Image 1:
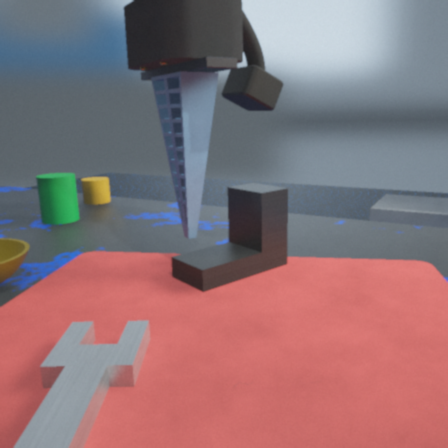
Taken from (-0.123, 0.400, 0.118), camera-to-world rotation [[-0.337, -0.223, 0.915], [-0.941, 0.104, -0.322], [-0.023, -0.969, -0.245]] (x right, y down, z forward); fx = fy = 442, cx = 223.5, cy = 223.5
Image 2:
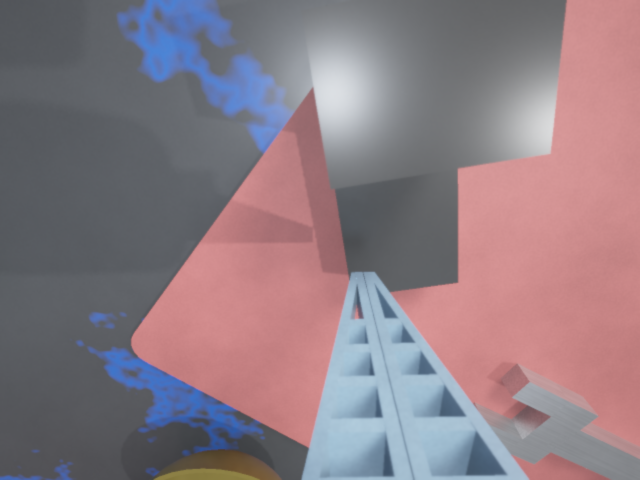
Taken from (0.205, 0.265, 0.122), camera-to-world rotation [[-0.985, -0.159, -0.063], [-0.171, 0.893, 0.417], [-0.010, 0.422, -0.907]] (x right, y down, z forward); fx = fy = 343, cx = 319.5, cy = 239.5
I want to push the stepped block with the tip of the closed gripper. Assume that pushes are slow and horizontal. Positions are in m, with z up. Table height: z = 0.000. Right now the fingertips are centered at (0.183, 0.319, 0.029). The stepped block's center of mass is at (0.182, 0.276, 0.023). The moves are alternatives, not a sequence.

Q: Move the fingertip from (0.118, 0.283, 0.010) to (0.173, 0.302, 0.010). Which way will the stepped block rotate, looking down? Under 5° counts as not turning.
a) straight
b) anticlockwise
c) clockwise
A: c

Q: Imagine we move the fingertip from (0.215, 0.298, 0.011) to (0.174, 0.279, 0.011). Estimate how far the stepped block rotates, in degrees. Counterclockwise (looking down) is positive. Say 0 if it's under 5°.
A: 21

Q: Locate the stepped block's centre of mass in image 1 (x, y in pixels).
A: (244, 238)

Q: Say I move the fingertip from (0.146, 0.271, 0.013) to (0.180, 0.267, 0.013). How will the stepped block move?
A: It slides, and turns counterclockwise by about 30° (seen from above).

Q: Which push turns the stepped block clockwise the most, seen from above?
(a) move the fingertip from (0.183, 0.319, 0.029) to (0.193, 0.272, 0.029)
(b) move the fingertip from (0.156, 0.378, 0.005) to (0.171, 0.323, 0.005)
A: (a)
